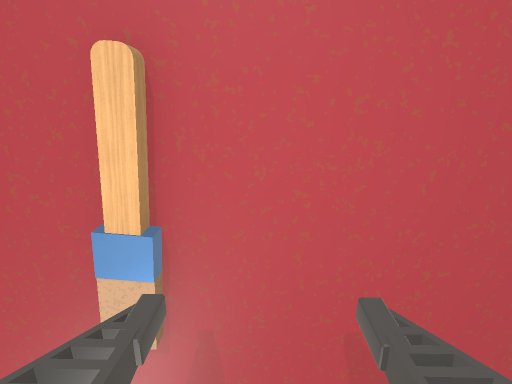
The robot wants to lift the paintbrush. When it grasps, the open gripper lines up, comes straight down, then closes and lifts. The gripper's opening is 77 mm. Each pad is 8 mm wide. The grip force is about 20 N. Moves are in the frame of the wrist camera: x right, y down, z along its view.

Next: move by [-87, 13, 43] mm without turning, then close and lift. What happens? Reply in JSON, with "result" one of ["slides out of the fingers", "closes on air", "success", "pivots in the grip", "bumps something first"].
{"result": "success"}

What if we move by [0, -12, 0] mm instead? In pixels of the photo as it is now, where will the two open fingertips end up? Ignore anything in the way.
[166, 274] and [356, 277]

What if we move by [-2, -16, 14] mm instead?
[172, 258] and [341, 260]
